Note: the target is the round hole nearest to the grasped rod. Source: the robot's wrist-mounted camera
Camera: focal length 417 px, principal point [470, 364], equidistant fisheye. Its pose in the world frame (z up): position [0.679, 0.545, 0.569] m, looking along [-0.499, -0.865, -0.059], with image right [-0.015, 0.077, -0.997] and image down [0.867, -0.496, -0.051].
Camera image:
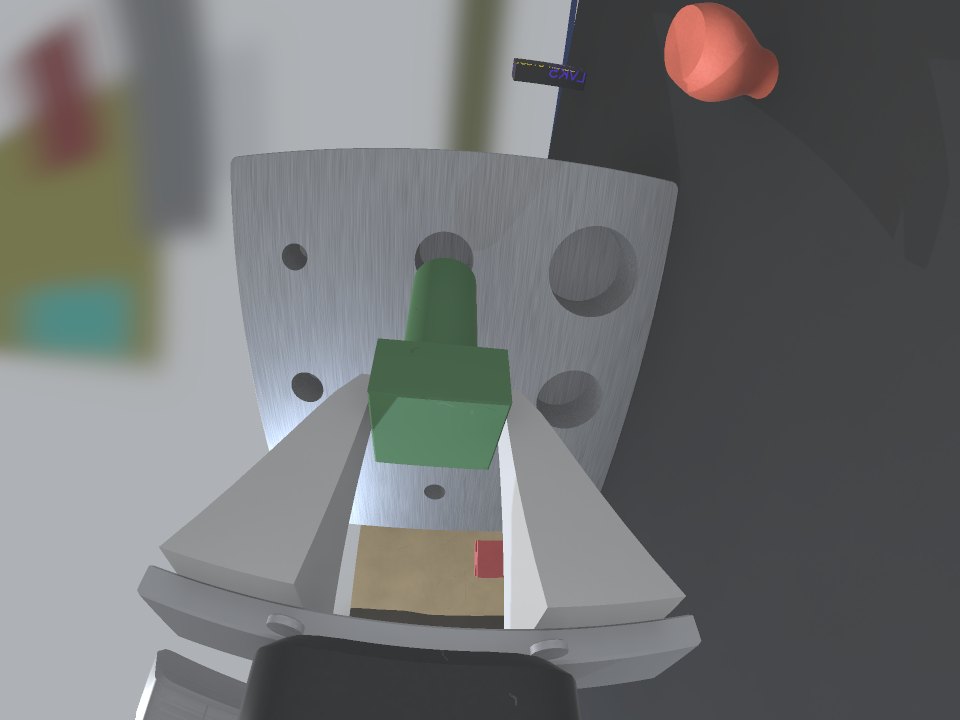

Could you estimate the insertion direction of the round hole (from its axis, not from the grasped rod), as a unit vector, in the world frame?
[-0.84, -0.54, 0.00]
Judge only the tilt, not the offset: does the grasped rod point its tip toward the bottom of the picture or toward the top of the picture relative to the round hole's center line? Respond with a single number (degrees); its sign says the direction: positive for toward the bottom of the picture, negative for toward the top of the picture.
-21
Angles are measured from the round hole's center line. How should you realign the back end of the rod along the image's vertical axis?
Tilt it up
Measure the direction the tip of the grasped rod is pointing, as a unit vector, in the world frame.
[-0.98, -0.21, 0.00]
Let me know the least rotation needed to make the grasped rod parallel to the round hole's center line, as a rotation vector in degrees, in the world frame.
[0, 0, 21]
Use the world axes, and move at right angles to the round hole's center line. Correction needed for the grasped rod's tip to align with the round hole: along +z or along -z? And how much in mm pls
1.0 mm +z
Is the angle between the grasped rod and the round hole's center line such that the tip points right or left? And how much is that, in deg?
1 degree right
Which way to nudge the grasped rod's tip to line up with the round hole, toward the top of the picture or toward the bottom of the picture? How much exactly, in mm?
4.5 mm up
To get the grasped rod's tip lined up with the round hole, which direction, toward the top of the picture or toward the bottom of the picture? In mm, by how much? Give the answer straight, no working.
4.5 mm up
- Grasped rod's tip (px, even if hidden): [445, 280]
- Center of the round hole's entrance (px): [444, 260]
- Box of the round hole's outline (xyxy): [414, 231, 473, 288]
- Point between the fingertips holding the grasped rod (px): [438, 396]
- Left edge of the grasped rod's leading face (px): [419, 280]
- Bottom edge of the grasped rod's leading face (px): [446, 300]
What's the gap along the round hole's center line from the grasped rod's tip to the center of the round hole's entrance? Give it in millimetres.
Can't tell exactly when looking along the axis: about 8 to 25 mm. A look from the side would help.
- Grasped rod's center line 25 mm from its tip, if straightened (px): [442, 302]
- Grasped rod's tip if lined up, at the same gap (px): [442, 268]
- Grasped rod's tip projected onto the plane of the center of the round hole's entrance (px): [446, 271]
